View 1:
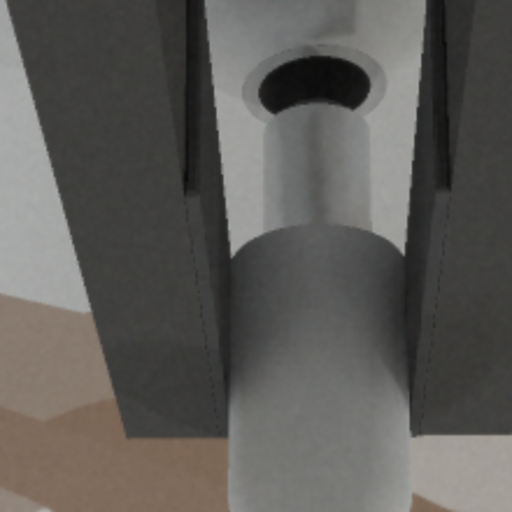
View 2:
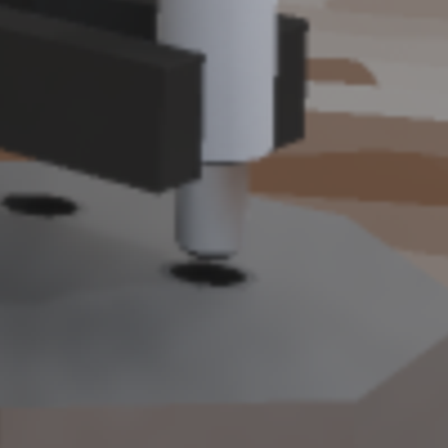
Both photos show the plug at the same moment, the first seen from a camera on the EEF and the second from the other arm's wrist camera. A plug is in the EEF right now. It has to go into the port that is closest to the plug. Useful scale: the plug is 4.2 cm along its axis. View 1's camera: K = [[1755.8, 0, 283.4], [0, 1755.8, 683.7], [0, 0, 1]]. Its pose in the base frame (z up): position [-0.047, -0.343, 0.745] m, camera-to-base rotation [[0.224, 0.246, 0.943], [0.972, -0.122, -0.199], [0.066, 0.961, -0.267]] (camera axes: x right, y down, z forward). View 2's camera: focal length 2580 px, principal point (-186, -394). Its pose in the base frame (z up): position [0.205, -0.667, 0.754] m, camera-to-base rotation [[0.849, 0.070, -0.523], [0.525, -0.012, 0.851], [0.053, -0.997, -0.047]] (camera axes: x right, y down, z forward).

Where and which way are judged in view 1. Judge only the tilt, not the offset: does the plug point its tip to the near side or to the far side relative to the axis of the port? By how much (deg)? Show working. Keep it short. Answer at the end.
Tip at (316, 120)
30 mm back along its center line: (319, 448)
If it were straight, that would be at (343, 446)
The difference has a component of 0.3 px to the far side
At about 4.89 px/mm, that's 0.3 / 4.89 = 0.1 mm
Its rear end leans asin(0.1 / 30) = 0° that way
=> 0 degrees

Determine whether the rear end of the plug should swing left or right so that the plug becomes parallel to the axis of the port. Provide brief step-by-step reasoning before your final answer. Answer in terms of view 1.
Tip at (316, 120)
30 mm back along its center line: (319, 448)
If it were straight, that would be at (343, 446)
The difference has a component of 23.6 px left
At about 12.42 px/mm, that's 23.6 / 12.42 = 1.9 mm
Its rear end leans asin(1.9 / 30) = 4° that way, so its tip points right
=> Right
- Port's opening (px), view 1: (314, 89)
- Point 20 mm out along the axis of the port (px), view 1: (331, 301)
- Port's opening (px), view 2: (208, 274)
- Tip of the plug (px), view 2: (210, 251)
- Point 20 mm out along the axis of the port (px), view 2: (217, 118)
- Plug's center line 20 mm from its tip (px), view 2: (214, 97)
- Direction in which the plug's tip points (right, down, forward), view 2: [-0.01, 1.00, 0.10]
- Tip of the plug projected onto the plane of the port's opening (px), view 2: (208, 274)
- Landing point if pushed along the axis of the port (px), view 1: (314, 90)
